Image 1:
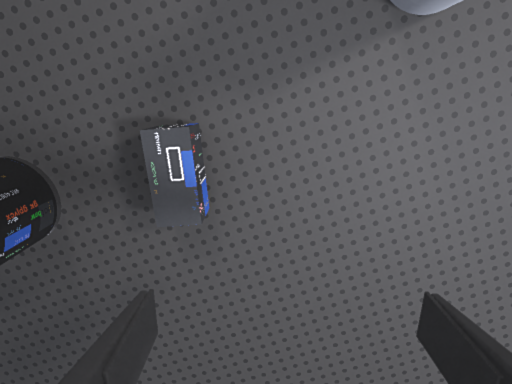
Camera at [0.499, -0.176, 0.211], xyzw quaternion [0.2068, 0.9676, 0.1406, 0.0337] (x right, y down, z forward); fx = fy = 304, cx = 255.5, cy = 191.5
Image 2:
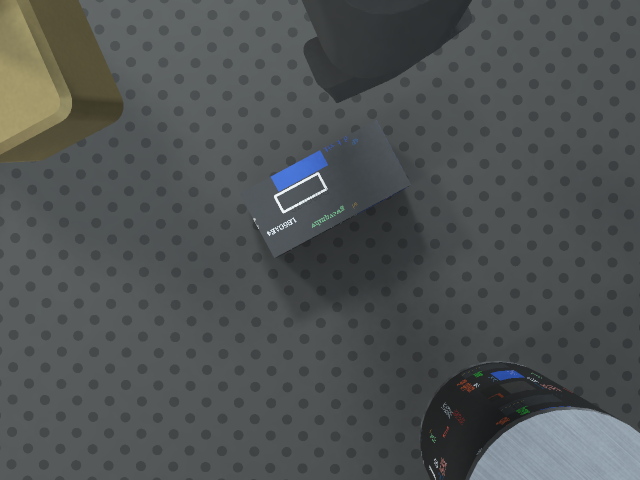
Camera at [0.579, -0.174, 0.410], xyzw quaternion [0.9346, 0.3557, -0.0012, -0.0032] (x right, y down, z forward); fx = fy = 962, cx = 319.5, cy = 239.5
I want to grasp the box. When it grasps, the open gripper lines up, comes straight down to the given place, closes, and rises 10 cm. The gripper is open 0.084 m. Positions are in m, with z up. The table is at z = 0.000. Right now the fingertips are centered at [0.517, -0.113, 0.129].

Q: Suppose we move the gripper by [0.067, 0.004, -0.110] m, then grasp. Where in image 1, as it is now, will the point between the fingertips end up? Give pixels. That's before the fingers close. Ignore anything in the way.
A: [185, 244]

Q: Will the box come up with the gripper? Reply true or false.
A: false
